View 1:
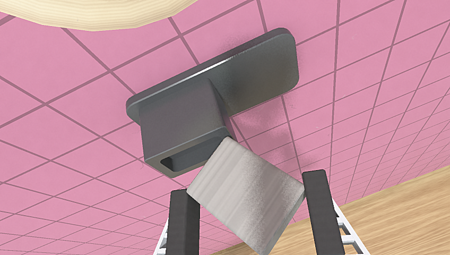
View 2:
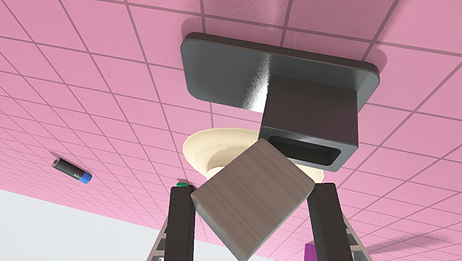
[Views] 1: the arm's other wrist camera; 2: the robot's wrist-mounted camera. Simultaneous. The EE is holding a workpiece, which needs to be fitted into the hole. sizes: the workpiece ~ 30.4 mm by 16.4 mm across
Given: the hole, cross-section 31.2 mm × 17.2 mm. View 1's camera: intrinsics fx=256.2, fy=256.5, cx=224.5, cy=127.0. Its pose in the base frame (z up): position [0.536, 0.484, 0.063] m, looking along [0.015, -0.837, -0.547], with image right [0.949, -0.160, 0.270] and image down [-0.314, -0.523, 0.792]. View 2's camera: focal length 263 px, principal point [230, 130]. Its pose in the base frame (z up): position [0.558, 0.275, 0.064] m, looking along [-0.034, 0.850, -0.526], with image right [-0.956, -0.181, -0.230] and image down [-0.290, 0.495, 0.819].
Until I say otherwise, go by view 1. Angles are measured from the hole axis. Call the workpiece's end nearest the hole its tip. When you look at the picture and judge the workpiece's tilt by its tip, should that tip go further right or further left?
The tip should go further right.
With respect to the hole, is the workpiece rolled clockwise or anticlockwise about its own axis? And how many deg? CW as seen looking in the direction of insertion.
1.4° anticlockwise
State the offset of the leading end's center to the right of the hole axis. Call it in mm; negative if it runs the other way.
+6
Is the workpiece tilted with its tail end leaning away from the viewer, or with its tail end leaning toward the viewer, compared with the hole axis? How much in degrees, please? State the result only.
7.5° toward
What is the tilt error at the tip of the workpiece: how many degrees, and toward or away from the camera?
7.5° away from the camera
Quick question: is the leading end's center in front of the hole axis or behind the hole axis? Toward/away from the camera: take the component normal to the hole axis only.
in front
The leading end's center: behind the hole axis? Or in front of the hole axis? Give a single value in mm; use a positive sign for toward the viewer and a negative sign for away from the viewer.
+2
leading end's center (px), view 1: [212, 167]
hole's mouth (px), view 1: [195, 155]
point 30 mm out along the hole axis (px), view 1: [210, 216]
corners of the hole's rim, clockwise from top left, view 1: [157, 161], [218, 135], [229, 150], [175, 173]
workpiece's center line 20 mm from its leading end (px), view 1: [246, 192]
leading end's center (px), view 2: [284, 167]
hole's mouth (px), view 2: [301, 151]
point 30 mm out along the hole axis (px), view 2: [294, 216]
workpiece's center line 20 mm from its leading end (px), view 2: [252, 196]
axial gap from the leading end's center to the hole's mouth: 10 mm
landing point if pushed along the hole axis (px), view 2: [286, 148]
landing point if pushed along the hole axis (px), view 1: [207, 150]
